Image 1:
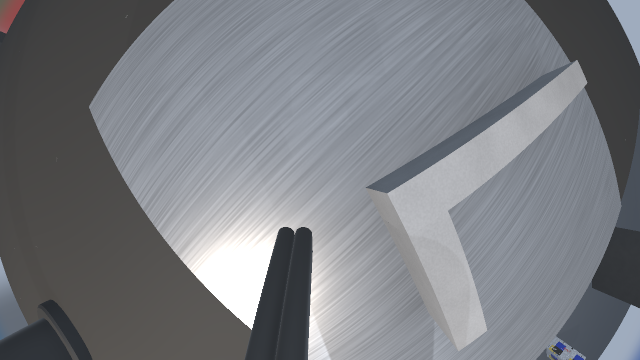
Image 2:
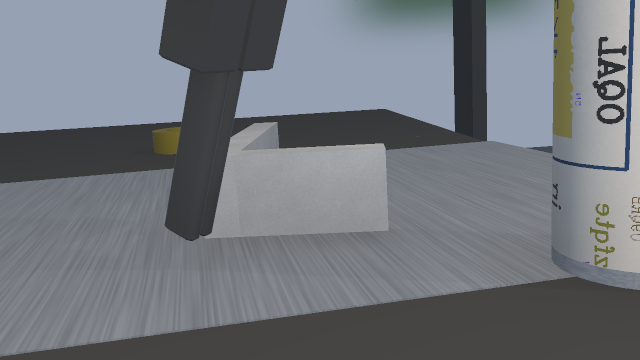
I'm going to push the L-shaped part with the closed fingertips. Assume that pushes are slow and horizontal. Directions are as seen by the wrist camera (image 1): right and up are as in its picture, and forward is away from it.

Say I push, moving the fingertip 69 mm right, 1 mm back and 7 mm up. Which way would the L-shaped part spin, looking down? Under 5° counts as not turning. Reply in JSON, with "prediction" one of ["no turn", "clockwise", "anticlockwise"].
{"prediction": "anticlockwise"}

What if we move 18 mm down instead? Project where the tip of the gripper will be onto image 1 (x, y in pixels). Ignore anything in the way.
(297, 284)

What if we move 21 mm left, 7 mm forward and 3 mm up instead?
(247, 228)

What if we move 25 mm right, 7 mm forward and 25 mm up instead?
(361, 175)
